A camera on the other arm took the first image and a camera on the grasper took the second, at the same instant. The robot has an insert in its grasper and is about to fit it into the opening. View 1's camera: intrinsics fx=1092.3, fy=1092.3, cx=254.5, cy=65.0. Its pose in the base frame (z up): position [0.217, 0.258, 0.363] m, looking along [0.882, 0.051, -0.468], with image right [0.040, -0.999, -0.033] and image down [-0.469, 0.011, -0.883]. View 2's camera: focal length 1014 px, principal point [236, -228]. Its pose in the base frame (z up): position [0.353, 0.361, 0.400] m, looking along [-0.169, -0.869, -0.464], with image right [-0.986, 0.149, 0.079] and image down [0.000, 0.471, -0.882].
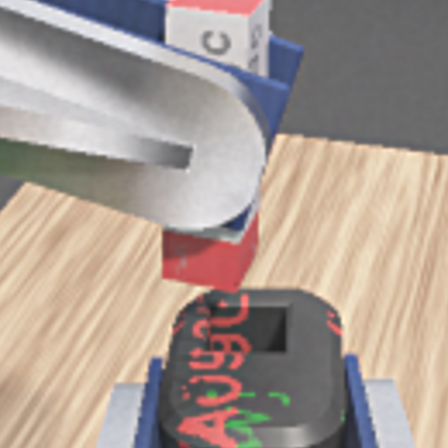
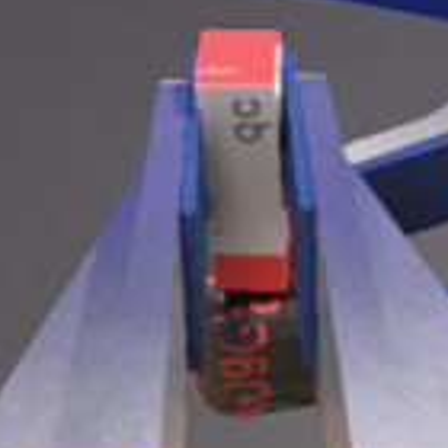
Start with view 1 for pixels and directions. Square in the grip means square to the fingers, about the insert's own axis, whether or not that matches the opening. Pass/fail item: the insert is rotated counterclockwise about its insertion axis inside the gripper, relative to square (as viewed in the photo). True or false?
False
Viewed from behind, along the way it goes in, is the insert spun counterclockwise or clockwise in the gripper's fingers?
clockwise
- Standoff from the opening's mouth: 8.4 mm
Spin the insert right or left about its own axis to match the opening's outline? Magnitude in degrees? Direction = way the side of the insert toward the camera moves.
Right, 12.8°
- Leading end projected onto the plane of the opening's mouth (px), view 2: [255, 298]
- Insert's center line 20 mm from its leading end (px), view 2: [245, 151]
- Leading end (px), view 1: [210, 266]
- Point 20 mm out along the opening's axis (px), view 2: [250, 175]
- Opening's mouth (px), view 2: [255, 269]
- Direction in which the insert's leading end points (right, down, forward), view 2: [0.06, 0.91, 0.42]
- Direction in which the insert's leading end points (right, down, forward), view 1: [-0.04, 0.93, 0.35]
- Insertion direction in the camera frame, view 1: [0.02, 0.93, 0.36]
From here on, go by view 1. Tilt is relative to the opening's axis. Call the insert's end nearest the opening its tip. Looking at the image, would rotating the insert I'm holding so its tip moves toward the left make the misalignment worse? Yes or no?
Yes
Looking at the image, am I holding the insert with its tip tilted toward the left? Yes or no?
Yes
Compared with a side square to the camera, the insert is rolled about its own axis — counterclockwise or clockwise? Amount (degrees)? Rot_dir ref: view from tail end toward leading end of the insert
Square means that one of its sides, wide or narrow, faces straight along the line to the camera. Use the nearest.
Clockwise, 16.5°
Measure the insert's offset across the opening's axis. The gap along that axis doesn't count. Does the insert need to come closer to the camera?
Yes.
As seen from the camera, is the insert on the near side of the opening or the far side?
far
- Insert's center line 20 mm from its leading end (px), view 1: [215, 121]
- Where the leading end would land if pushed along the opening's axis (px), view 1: [213, 322]
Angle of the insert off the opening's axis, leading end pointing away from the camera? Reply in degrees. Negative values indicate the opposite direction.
-0.2
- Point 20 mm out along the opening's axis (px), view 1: [242, 187]
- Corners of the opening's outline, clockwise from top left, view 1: [210, 303], [286, 304], [285, 350], [203, 349]
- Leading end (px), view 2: [253, 259]
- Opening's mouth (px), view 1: [246, 326]
